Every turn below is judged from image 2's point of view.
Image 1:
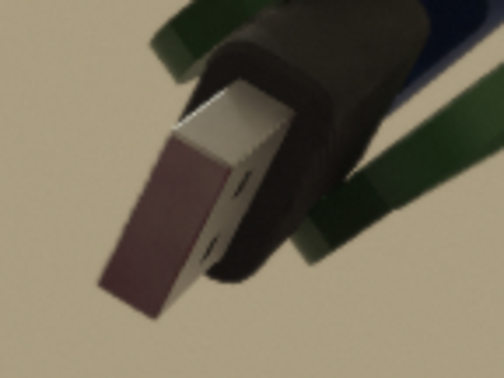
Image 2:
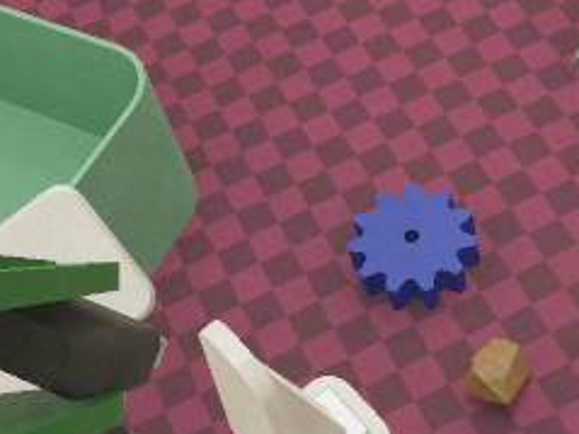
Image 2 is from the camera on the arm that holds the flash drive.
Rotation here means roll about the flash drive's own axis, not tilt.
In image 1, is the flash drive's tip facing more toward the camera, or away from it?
toward
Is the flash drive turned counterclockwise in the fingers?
no
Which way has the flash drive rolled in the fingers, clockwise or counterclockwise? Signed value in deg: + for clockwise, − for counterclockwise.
24
